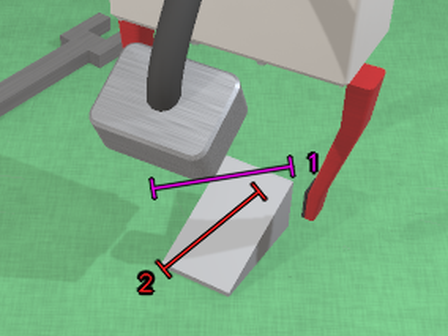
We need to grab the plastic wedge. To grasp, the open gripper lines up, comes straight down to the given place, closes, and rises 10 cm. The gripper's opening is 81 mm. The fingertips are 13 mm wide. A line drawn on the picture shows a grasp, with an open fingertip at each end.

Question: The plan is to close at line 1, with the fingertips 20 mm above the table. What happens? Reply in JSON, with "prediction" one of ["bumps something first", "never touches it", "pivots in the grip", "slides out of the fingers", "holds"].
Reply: {"prediction": "slides out of the fingers"}
